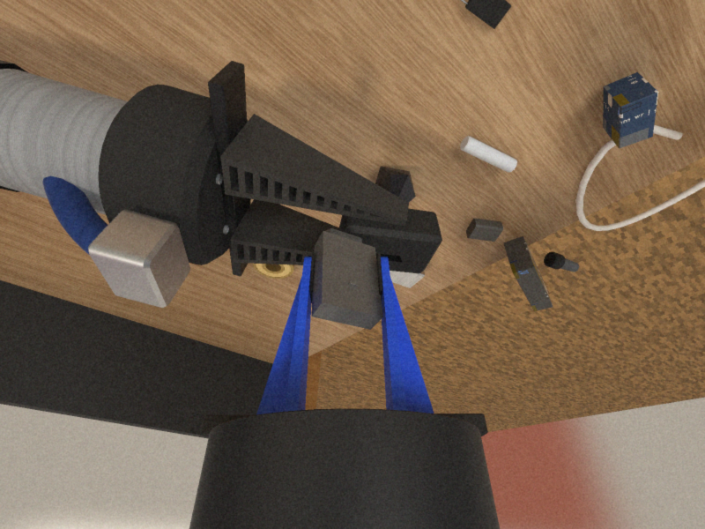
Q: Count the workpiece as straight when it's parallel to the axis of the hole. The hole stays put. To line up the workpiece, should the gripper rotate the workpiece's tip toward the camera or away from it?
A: Rotate the tip 3° toward the camera.
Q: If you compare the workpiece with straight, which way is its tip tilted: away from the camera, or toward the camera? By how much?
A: Away from the camera, 3 degrees
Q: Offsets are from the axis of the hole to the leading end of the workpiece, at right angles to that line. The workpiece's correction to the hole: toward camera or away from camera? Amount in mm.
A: Away from camera, 18 mm.
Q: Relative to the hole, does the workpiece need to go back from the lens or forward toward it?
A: Back from the lens, 18 mm.
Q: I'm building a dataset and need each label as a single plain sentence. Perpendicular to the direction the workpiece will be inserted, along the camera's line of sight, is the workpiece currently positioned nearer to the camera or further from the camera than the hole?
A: It is positioned nearer to the camera.
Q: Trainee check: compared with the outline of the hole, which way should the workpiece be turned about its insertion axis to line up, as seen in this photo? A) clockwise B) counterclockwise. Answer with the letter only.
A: B
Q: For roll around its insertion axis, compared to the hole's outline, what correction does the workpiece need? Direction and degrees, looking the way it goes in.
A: Counterclockwise 15°
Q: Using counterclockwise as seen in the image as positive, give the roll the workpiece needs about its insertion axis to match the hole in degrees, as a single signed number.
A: 15
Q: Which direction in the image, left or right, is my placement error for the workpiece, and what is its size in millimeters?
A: Left, 18 mm
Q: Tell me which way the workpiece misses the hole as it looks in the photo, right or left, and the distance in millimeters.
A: Left, 18 millimeters
